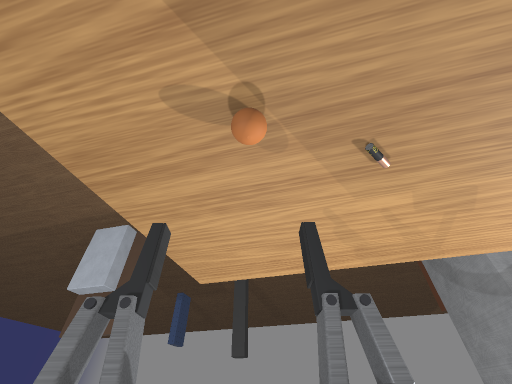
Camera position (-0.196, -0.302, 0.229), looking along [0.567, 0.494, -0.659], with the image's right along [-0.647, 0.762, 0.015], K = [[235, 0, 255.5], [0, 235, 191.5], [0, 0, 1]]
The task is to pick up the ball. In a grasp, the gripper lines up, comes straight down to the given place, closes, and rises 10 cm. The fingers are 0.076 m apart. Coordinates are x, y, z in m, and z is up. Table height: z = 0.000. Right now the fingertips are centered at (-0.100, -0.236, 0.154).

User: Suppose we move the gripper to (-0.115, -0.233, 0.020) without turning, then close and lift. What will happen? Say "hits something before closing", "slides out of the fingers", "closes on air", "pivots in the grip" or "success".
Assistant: closes on air

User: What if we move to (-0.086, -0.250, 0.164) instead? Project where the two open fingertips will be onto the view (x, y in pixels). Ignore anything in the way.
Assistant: (130, 245) and (267, 244)

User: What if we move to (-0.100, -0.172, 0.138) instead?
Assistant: (253, 238) and (352, 237)

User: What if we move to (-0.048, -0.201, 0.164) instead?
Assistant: (180, 283) and (281, 282)
